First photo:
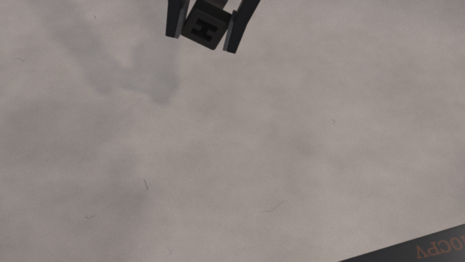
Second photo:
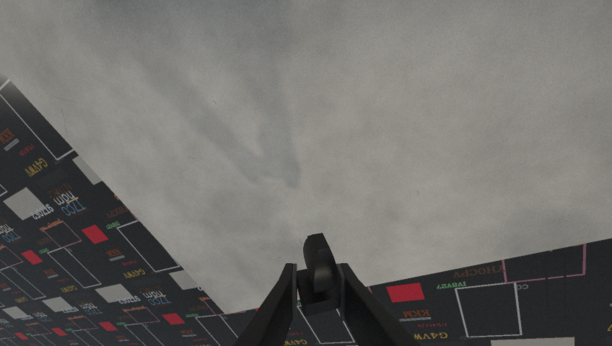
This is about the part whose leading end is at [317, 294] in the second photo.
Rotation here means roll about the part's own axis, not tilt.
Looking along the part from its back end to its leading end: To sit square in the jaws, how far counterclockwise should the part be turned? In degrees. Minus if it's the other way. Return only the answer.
-14

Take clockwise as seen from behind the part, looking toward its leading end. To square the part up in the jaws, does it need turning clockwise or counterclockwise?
Clockwise

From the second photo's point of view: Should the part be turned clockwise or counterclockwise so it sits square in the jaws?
Clockwise
